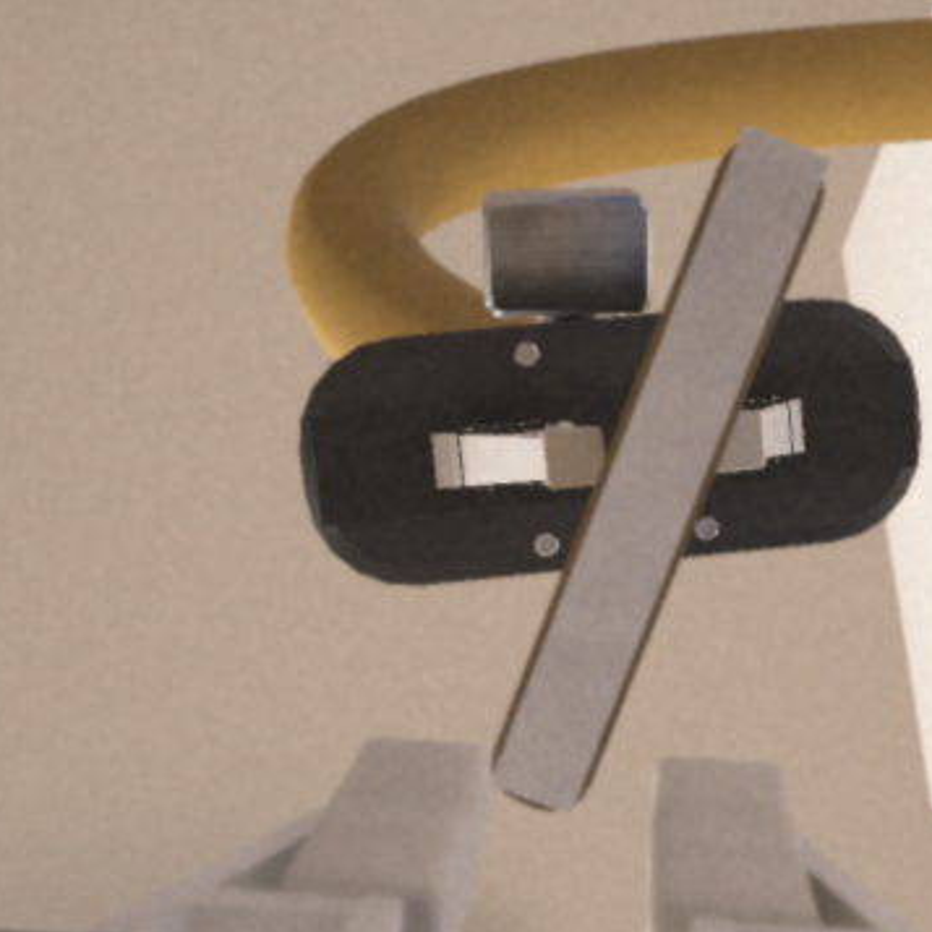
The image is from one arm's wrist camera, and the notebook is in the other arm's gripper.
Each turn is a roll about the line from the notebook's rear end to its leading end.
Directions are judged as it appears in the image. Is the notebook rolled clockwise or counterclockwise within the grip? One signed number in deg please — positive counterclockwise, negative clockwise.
-27
